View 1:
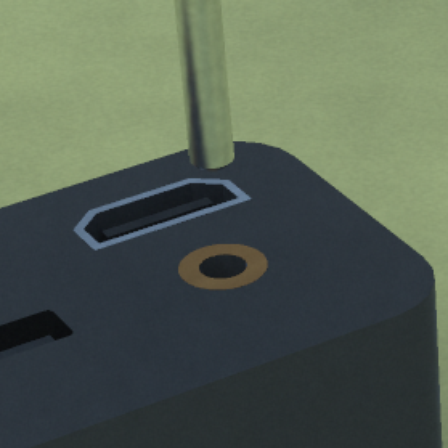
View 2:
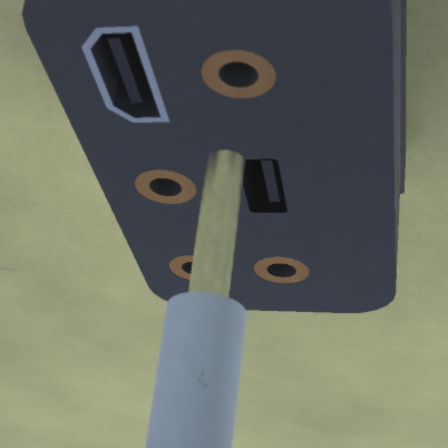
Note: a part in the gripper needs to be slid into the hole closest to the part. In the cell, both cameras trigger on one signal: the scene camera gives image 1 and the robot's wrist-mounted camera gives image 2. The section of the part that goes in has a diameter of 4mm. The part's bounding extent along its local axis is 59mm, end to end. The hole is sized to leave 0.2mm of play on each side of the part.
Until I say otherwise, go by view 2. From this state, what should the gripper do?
It's lined up and straight, so push it straight in.
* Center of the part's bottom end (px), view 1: (212, 163)
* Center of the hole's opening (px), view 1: (223, 266)
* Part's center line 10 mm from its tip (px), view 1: (203, 62)
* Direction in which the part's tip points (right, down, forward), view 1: [0.01, 0.83, 0.56]
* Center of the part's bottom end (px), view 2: (226, 155)
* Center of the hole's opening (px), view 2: (238, 74)
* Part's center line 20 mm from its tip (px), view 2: (204, 328)
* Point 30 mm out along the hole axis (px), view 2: (206, 322)
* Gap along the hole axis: 10.6 mm
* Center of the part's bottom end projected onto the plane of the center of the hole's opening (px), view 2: (237, 74)
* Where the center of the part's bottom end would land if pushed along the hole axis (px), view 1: (221, 266)
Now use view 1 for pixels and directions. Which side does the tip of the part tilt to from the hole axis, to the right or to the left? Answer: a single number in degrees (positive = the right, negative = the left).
0
